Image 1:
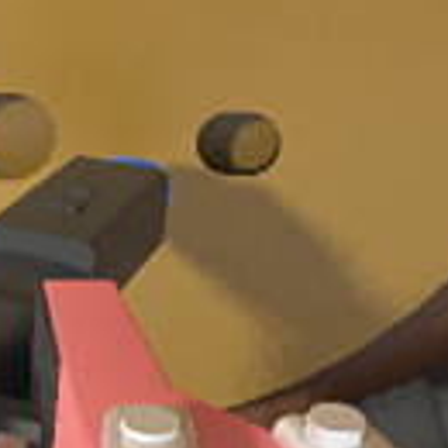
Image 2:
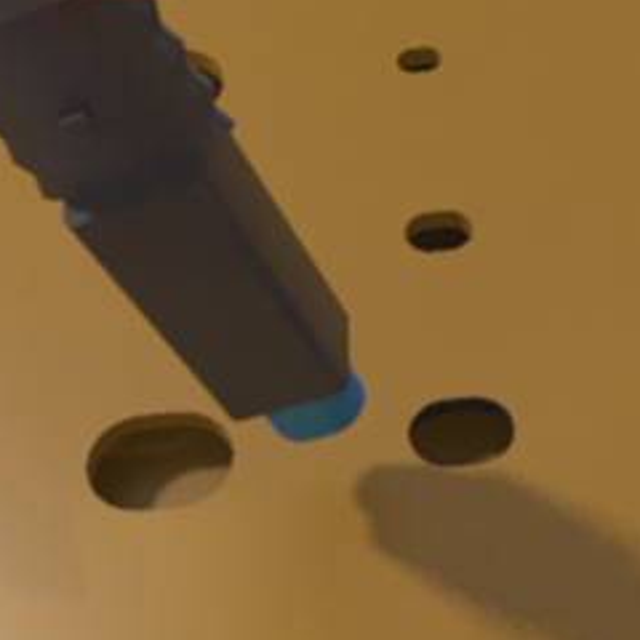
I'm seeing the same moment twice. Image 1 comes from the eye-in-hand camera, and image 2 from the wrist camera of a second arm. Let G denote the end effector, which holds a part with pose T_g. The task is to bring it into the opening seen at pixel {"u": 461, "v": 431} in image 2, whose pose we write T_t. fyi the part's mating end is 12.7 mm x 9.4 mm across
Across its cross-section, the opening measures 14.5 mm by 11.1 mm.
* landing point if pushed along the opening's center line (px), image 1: (133, 160)
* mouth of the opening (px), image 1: (238, 144)
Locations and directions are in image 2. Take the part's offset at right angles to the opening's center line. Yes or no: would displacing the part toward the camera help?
No
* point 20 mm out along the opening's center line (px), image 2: (458, 334)
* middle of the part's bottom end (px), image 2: (320, 409)
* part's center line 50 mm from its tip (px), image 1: (11, 298)
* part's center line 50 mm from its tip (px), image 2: (96, 106)
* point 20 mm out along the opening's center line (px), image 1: (251, 183)
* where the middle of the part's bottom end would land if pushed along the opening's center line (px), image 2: (331, 465)
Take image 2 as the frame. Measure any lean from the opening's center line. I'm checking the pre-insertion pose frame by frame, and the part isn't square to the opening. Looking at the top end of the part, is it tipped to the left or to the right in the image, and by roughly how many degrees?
To the left, about 18°
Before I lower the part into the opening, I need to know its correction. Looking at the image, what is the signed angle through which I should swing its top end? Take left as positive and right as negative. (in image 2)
-18°
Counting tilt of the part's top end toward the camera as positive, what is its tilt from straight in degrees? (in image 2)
-2°
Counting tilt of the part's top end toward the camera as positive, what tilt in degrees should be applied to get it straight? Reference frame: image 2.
2°
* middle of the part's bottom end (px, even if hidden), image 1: (134, 185)
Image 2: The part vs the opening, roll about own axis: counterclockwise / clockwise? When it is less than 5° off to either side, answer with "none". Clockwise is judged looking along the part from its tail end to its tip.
none
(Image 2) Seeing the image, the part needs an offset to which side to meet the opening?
The right
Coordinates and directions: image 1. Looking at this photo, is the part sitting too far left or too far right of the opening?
It's sitting too far left.
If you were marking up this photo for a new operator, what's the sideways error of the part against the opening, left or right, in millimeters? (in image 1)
Left, 18.1 mm
